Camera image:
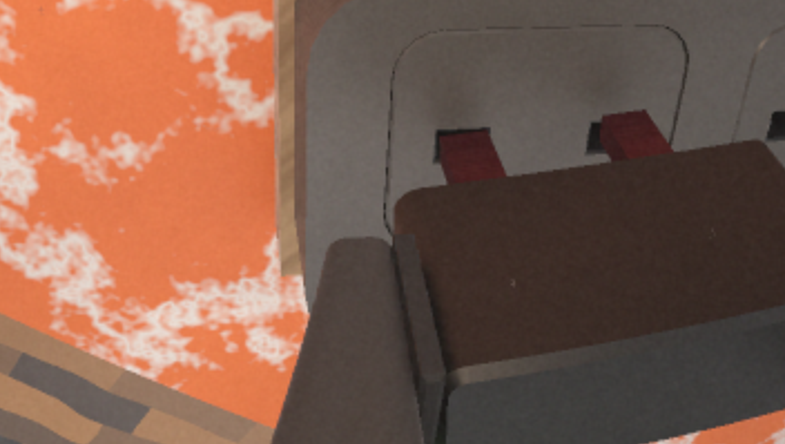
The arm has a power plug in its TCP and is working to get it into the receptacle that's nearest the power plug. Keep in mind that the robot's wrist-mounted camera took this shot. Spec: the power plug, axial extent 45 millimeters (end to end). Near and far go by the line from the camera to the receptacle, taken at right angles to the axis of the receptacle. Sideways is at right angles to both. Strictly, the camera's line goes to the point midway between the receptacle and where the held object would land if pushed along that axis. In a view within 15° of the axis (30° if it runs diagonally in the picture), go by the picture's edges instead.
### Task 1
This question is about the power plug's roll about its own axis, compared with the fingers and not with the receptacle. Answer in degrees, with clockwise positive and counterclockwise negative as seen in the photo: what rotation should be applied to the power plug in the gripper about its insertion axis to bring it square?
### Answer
+6°

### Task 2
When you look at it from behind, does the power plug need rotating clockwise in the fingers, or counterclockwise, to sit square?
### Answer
clockwise

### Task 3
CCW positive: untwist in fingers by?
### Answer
-6°

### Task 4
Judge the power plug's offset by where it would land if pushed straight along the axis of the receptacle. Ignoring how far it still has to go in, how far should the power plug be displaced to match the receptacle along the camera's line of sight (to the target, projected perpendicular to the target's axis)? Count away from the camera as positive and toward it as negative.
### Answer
+3.0 mm

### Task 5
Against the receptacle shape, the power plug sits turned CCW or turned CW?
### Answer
CCW

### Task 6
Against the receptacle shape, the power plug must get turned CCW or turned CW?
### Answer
CW

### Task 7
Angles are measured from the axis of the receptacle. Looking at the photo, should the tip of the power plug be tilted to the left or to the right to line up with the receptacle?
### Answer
To the left.

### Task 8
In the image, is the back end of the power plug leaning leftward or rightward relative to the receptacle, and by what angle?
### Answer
Leftward, 3°

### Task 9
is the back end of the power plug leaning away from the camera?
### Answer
yes
